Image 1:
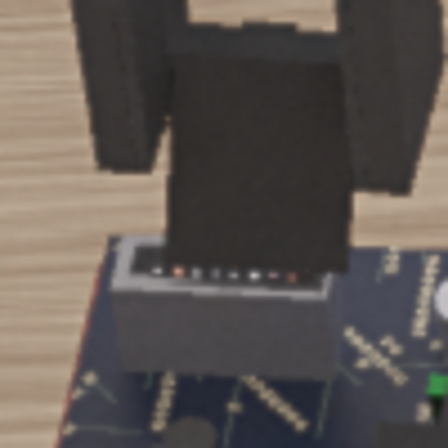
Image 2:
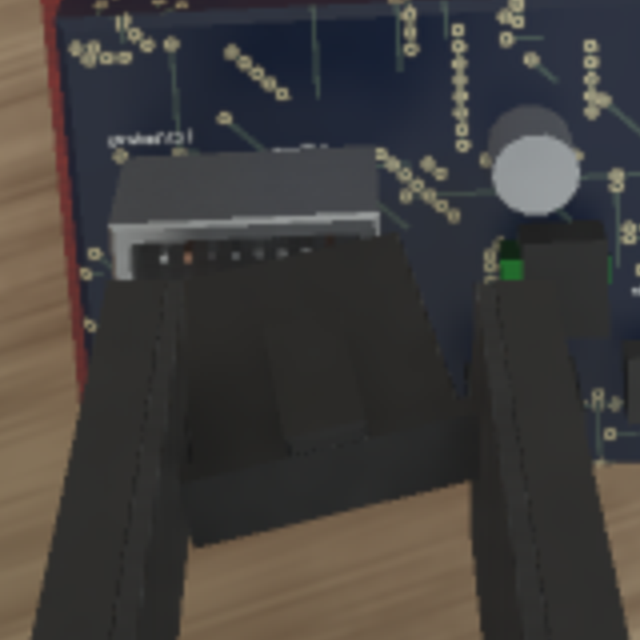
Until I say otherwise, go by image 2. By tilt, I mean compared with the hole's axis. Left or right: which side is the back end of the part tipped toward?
Right
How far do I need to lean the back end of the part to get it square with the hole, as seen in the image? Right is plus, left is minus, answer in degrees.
-7°
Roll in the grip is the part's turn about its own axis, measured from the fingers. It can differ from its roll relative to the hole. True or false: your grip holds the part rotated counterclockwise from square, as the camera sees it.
True
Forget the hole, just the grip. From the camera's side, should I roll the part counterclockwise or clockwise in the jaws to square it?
clockwise
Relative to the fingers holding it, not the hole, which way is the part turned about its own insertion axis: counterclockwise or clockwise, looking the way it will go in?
Counterclockwise
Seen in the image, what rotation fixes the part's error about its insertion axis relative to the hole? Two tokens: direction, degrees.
clockwise 7
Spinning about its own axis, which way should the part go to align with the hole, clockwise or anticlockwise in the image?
It should go clockwise.
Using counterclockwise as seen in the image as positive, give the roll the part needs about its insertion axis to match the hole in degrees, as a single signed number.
-7
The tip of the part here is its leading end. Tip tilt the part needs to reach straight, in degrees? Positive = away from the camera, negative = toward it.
-4°
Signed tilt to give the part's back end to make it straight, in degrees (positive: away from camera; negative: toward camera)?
+4°
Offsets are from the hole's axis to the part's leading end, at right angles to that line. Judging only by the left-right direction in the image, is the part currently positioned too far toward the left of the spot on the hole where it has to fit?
No
